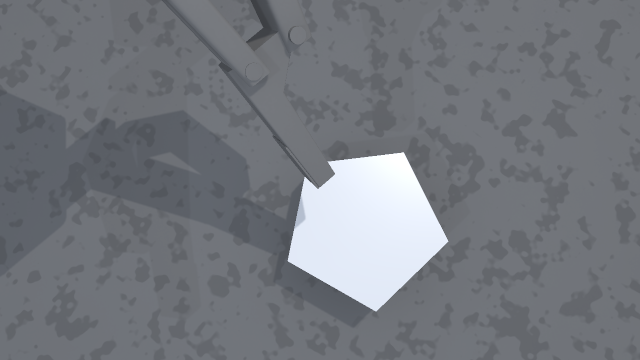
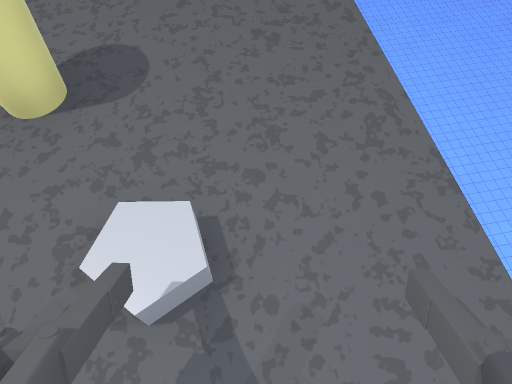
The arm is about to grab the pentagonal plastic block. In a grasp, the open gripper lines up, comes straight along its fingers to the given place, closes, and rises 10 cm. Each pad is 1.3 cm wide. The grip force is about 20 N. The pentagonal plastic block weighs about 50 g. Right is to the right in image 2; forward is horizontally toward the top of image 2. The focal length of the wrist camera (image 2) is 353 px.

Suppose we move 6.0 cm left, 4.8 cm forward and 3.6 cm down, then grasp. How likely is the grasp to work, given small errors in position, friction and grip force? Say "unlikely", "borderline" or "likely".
likely
